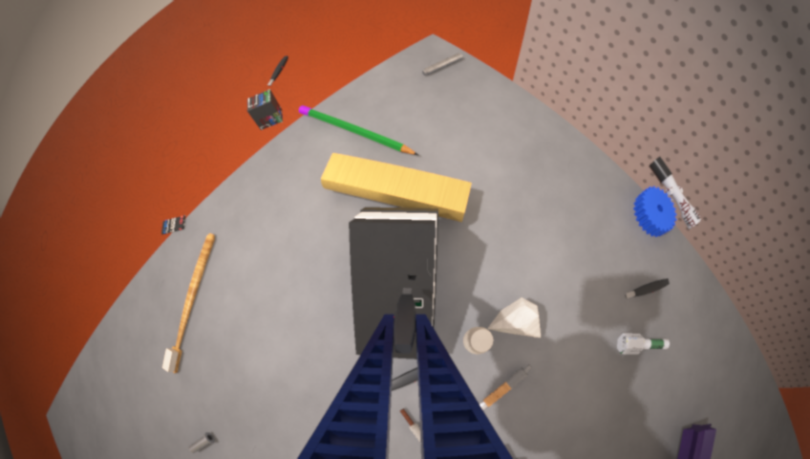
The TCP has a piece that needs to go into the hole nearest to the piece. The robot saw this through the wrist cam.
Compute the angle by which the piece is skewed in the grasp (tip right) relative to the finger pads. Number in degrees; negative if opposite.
2
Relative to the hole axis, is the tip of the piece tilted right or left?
Left
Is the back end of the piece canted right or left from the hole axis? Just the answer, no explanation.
Right
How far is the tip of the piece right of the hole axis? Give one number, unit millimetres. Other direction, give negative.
-1.1
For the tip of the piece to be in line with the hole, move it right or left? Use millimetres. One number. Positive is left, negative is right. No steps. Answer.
-1.1
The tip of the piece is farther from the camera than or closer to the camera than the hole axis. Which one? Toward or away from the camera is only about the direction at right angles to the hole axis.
Farther
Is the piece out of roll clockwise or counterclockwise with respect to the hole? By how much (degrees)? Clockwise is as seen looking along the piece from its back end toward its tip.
Hard to tell from this view: probably between 7° clockwise and 26° counterclockwise. A closer look or another angle would help.
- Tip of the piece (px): (407, 290)
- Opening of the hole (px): (411, 277)
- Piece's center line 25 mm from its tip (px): (405, 311)
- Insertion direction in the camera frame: [0.10, -0.20, 0.97]
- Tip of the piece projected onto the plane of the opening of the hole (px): (409, 279)
